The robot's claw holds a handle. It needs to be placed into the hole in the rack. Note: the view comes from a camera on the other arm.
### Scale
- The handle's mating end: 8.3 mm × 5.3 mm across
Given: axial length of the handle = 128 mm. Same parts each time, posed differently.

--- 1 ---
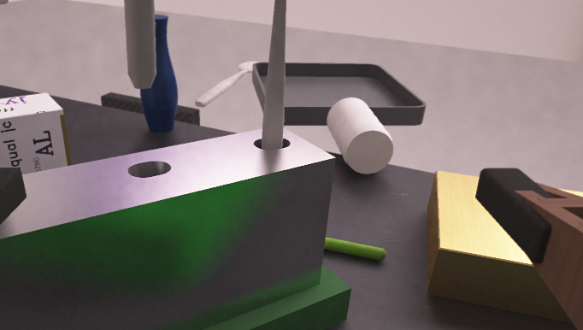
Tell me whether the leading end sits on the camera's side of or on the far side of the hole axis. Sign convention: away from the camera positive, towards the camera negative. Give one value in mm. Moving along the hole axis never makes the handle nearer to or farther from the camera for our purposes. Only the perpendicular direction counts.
-4
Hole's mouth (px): (149, 169)

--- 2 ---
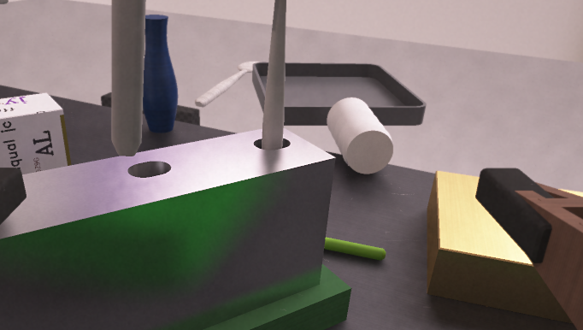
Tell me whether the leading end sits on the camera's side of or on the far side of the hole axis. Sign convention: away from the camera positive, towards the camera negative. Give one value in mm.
-15
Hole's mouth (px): (149, 169)

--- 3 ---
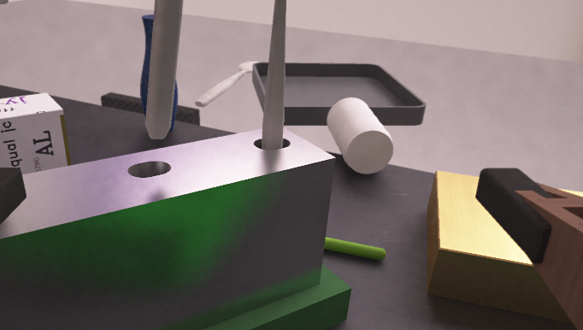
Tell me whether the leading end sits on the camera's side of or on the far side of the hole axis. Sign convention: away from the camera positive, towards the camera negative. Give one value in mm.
1
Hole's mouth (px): (149, 169)

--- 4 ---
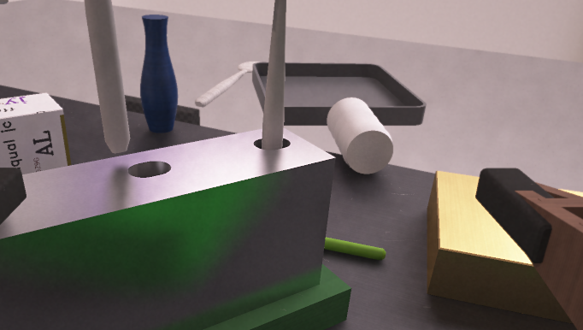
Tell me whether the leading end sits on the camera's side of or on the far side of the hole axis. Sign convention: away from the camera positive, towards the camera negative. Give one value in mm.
9
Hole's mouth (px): (149, 169)

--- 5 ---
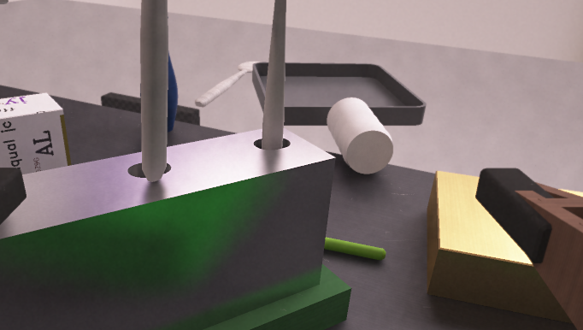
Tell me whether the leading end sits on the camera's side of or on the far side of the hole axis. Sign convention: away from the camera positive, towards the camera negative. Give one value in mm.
-9
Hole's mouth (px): (149, 169)

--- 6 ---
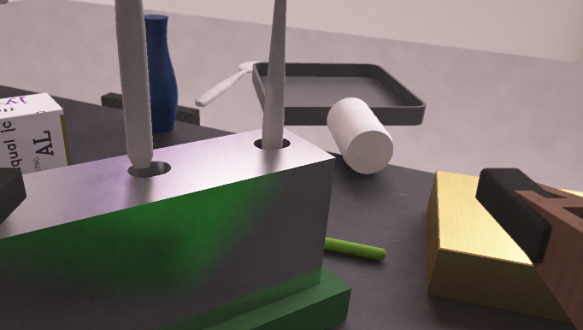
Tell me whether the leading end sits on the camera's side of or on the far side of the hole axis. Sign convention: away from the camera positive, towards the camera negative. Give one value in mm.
1
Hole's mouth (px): (149, 169)

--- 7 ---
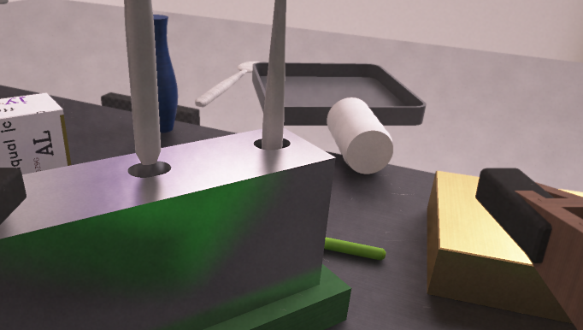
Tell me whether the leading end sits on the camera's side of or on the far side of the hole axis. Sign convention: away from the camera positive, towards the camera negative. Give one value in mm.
0
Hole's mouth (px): (149, 169)

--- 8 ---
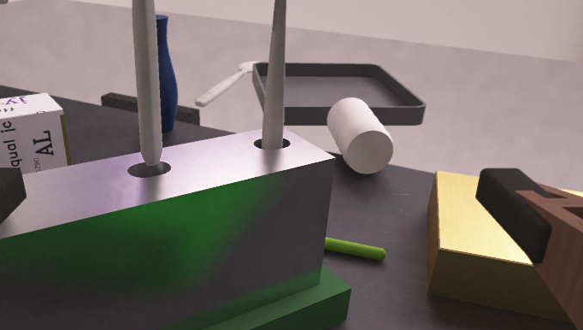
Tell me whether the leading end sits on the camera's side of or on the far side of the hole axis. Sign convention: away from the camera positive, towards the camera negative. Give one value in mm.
3
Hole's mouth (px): (149, 169)
